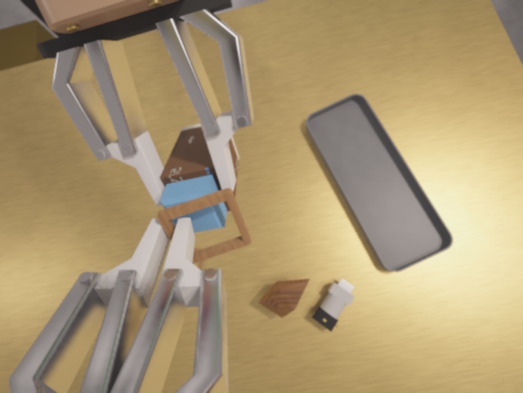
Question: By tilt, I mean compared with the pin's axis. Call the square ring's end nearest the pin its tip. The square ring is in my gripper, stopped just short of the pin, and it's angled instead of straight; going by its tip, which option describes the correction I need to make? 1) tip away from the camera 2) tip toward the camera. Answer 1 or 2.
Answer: 2
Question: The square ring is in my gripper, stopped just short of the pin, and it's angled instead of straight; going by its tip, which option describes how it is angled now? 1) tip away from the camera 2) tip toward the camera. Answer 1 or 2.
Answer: 1
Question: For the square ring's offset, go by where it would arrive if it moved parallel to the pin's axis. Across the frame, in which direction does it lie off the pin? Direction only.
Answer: right
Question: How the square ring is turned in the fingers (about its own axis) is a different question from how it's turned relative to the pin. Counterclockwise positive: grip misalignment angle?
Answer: +13°
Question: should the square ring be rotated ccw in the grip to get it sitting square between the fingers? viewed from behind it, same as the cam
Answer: no
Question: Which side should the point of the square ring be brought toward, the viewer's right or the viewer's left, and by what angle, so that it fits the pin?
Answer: The viewer's right, 10°
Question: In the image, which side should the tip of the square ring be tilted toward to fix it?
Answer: Right
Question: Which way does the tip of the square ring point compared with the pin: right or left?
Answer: Left
